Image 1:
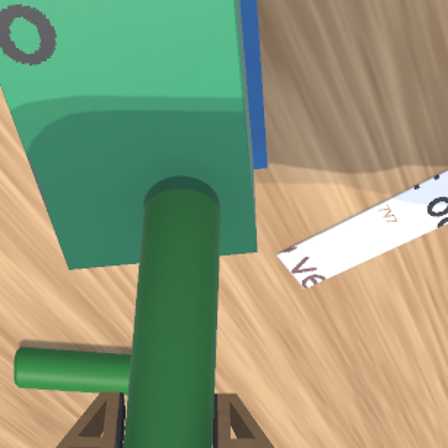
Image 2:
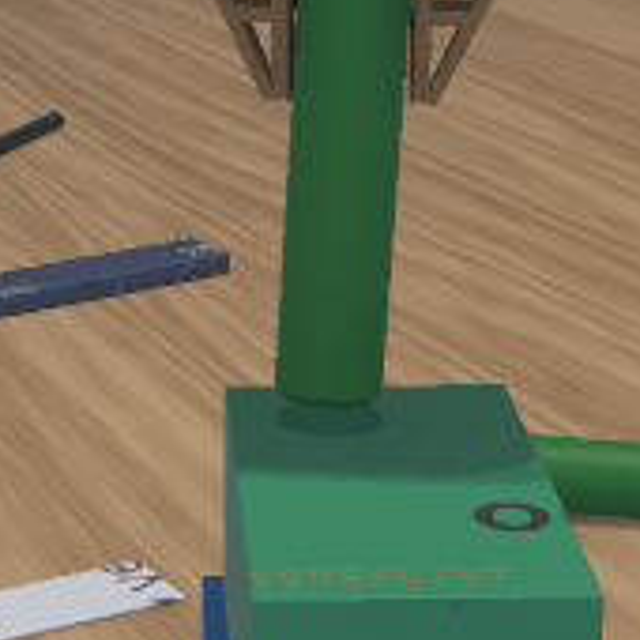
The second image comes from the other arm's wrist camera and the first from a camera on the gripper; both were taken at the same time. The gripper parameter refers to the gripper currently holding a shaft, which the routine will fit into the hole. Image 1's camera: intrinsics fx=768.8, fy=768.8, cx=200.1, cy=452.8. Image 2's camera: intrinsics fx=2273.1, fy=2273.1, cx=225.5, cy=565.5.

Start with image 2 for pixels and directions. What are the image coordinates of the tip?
(327, 400)

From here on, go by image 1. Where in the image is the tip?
(182, 210)

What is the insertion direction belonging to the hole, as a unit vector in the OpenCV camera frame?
[0.00, -0.85, 0.53]

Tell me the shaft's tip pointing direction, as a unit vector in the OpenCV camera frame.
[0.04, -0.92, 0.38]

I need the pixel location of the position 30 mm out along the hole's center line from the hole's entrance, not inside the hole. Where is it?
(178, 323)

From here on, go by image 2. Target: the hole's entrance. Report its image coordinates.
(329, 417)

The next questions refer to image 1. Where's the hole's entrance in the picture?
(181, 208)

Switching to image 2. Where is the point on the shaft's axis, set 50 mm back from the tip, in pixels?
(352, 26)

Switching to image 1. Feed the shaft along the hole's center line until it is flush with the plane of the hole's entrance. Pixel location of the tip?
(183, 199)

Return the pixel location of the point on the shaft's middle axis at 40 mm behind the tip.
(171, 397)

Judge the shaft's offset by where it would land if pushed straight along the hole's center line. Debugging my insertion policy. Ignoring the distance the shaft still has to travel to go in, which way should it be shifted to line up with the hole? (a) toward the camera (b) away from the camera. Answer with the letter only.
b

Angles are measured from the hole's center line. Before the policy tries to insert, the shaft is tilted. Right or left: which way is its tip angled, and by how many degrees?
Right, 2 degrees

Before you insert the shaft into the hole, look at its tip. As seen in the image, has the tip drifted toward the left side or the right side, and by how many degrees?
The right side, 2 degrees

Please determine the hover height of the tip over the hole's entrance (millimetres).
3 mm

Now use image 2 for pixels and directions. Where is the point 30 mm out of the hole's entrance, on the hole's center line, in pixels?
(334, 204)

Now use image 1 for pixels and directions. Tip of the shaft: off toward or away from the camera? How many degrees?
Toward, 10°

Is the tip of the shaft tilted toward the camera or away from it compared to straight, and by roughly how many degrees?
Toward the camera, 10°

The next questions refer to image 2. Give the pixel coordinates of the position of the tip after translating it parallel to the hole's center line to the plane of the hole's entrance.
(326, 422)

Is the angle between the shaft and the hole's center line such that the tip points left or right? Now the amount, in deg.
left, 2°

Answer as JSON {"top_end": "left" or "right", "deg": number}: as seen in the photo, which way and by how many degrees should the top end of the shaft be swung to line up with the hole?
{"top_end": "left", "deg": 2}
